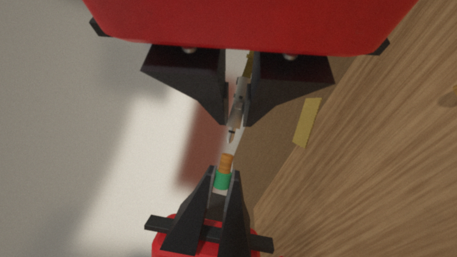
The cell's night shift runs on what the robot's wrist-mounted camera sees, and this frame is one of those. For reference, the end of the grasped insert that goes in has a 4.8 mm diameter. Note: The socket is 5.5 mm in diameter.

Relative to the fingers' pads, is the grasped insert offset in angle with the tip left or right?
Left

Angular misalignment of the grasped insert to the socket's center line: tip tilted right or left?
Left

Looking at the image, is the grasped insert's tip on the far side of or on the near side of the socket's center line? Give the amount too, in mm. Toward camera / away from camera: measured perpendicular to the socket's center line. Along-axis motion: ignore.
Unclear from this view: probably between 12.0 mm to the near side and 2.0 mm to the far side. A closer look or another angle would help.

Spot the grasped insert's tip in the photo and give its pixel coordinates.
(228, 143)

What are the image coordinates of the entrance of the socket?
(227, 154)

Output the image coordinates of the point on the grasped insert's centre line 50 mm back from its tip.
(247, 73)

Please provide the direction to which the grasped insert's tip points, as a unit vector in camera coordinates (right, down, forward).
[-0.26, 0.97, 0.05]

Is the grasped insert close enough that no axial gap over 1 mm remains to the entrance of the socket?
No

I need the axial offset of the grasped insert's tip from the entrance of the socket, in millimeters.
8.6 mm

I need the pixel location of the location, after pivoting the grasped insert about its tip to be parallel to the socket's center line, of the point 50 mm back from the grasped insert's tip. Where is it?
(243, 72)

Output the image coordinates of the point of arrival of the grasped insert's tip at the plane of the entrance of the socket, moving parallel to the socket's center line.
(226, 154)
